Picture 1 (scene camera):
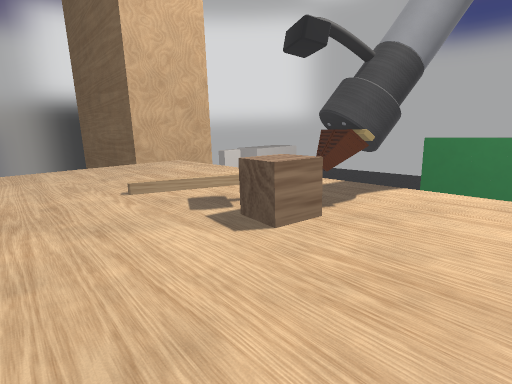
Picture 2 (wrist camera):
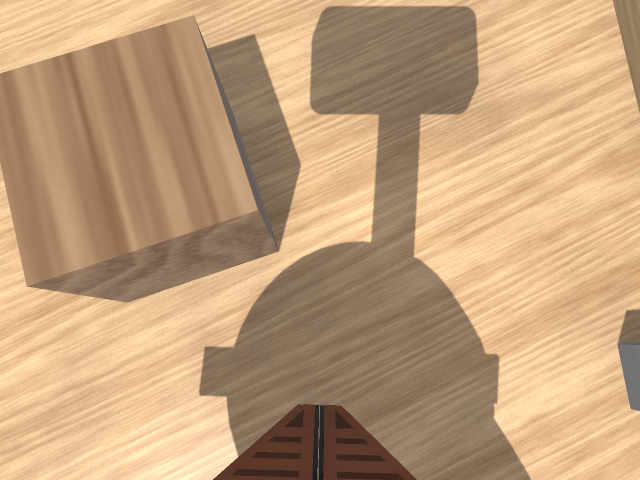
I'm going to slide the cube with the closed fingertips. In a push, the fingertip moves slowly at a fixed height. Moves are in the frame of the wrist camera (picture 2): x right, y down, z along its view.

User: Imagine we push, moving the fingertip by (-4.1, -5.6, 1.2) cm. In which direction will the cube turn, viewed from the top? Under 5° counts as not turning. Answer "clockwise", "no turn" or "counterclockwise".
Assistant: no turn

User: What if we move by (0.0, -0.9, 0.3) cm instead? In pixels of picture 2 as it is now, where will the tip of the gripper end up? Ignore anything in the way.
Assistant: (319, 386)
